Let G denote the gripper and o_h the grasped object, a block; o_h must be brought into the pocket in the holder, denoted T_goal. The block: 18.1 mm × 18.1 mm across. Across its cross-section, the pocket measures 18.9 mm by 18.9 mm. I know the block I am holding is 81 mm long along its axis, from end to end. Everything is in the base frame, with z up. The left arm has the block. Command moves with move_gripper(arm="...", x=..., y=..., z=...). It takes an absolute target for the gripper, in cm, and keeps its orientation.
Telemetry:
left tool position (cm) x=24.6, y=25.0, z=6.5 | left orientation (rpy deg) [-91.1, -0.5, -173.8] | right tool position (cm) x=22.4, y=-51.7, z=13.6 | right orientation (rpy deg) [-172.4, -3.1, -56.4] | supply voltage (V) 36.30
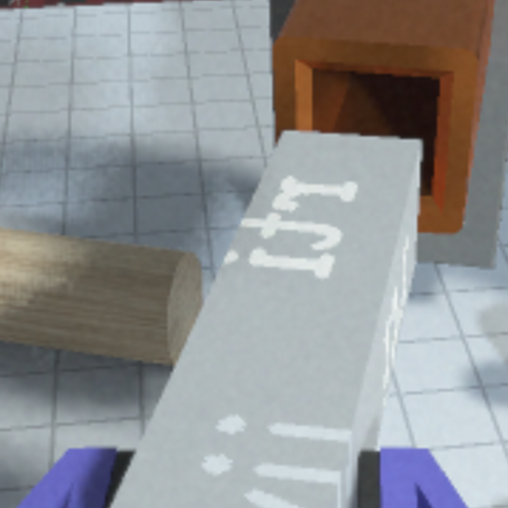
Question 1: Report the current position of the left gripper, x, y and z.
x=24.6, y=25.0, z=6.5
